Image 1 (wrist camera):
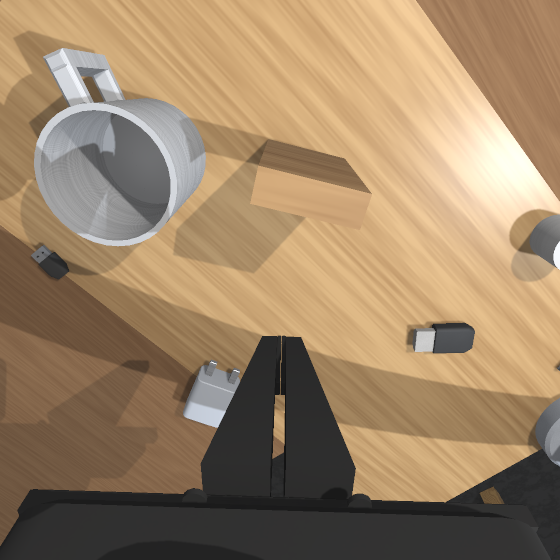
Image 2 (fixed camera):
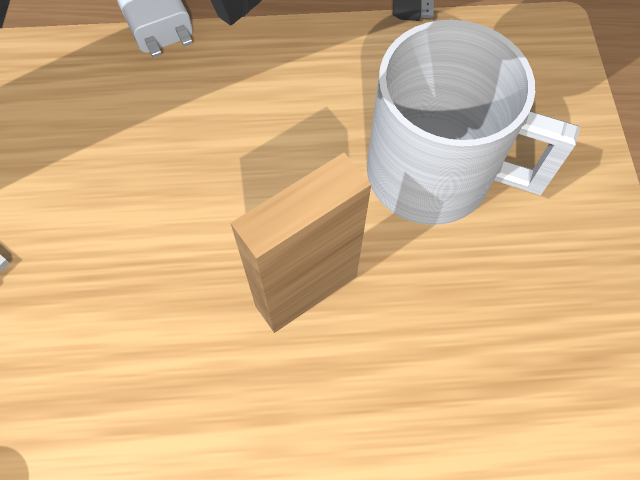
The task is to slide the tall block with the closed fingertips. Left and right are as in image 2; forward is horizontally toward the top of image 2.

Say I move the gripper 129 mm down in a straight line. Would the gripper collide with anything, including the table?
No
